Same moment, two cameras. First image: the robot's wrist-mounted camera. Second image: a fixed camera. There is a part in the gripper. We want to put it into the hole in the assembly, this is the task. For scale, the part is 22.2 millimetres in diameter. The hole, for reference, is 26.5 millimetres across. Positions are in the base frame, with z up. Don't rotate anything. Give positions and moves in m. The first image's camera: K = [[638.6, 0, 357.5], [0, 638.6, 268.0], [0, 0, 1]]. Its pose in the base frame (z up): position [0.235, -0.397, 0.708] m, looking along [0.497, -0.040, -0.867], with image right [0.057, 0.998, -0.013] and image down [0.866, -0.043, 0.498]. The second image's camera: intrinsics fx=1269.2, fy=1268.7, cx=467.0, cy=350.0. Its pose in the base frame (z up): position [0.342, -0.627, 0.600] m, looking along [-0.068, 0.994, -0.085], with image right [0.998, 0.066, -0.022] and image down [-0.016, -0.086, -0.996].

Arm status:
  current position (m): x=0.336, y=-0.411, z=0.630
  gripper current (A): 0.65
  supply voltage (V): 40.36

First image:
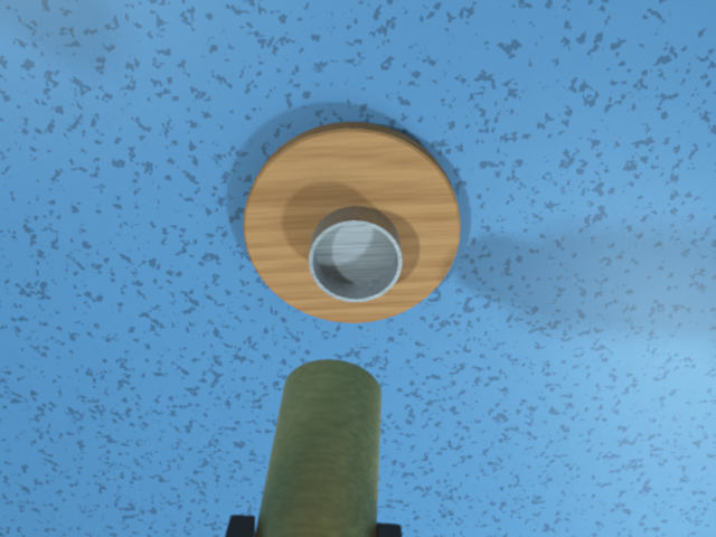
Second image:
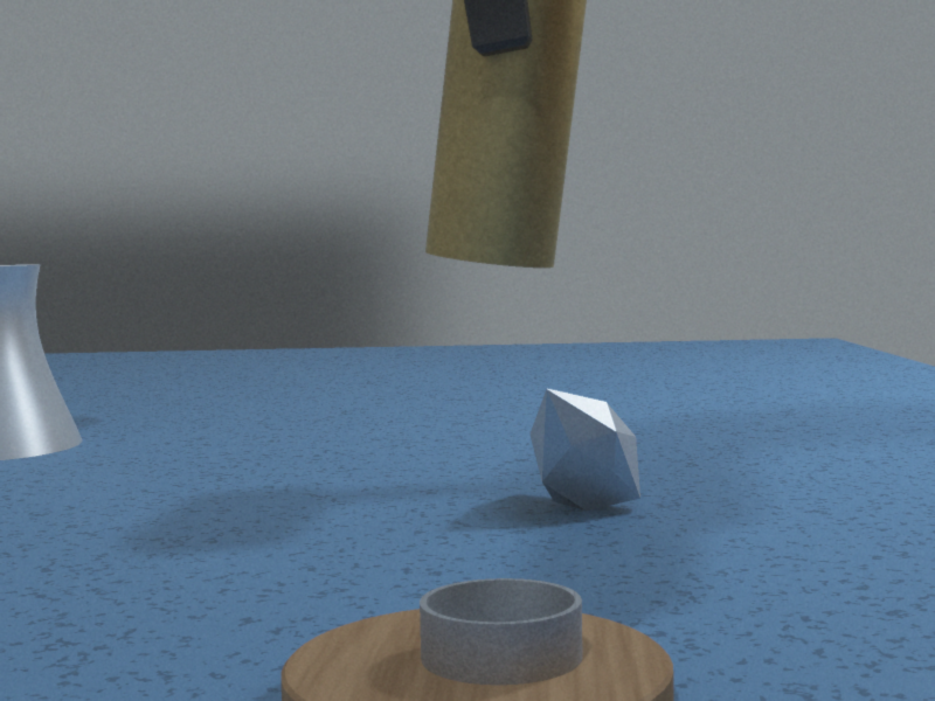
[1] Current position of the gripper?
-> x=0.336, y=-0.411, z=0.630
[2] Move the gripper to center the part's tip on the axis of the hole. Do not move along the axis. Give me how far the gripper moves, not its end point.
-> x=0.001, y=0.004, z=0.000
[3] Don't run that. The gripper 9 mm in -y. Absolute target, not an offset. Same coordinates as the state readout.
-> x=0.336, y=-0.420, z=0.630
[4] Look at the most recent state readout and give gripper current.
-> 0.65 A
